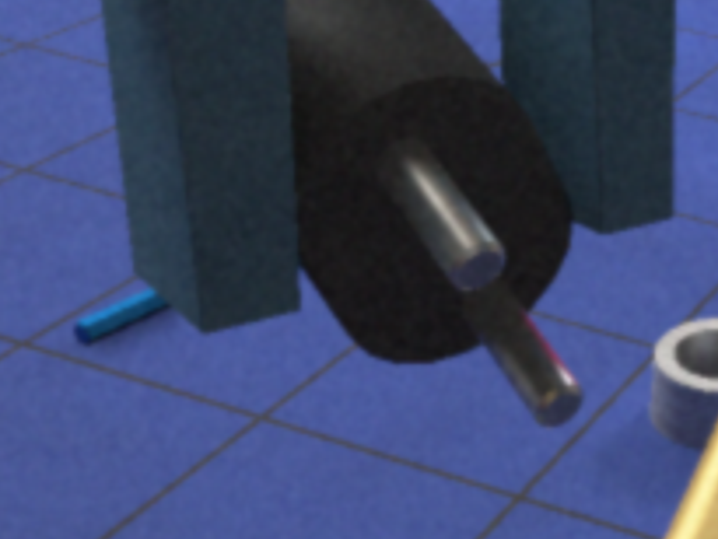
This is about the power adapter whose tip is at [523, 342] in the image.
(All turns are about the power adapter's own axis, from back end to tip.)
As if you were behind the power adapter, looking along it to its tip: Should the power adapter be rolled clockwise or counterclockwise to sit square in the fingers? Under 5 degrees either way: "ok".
Counterclockwise
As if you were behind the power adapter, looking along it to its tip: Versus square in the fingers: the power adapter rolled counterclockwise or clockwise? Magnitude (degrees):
28 degrees clockwise
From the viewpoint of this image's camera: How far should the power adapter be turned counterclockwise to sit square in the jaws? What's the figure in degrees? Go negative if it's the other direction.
-28
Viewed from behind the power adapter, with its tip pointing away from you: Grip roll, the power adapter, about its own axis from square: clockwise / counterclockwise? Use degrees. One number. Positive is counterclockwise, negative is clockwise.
-28
